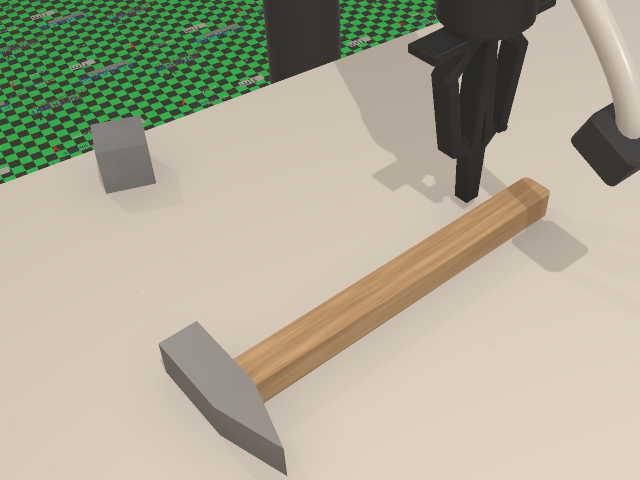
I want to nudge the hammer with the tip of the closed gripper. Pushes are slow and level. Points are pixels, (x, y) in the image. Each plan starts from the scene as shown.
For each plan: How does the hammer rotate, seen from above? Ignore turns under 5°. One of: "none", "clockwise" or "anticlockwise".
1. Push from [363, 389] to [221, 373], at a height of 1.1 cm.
none
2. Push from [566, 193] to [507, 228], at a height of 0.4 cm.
none
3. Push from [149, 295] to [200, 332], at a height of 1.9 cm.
none
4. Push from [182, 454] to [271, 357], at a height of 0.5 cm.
none
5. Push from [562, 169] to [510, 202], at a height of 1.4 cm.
none
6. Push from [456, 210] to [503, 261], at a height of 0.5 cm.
clockwise
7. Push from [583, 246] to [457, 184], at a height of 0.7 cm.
anticlockwise
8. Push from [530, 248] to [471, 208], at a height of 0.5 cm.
anticlockwise
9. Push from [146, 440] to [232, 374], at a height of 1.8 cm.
none
